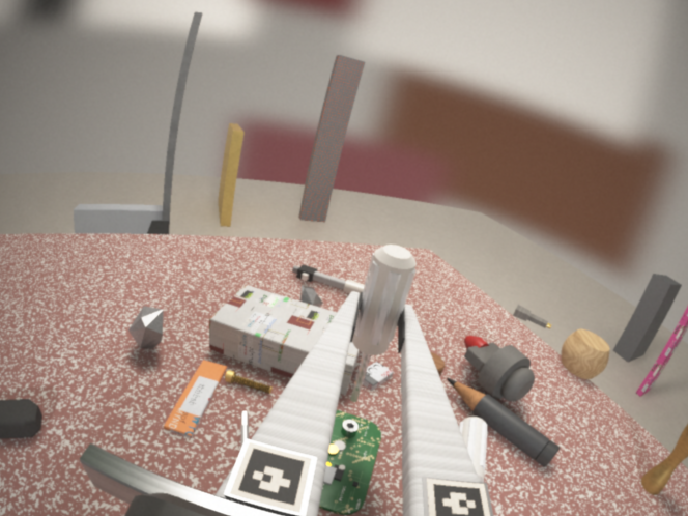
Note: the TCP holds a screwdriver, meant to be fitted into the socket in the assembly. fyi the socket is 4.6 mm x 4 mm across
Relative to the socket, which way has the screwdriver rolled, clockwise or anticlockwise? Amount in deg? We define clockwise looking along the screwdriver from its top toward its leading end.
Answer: Unclear from this view: somewhere between 28.0 degrees clockwise and 18.0 degrees anticlockwise. A closer look or another angle would help.
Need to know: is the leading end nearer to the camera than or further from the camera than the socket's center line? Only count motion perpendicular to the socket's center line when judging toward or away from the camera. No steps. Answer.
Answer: further
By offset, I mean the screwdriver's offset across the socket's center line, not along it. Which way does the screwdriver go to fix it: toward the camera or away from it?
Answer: Toward the camera, 3.3 mm.
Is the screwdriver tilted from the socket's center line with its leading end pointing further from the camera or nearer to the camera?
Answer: further
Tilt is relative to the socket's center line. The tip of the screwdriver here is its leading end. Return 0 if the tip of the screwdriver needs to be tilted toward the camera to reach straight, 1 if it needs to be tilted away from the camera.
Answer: 0
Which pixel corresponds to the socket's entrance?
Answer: [350, 425]
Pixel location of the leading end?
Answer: [353, 399]
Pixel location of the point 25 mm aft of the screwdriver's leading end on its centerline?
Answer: [363, 368]
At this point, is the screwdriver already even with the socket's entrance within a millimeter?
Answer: no
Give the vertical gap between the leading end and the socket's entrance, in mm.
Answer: 17.2
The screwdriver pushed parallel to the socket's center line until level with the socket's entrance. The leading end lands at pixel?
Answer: [348, 420]
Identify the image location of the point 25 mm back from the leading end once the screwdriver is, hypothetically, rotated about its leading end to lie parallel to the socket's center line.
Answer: [363, 364]
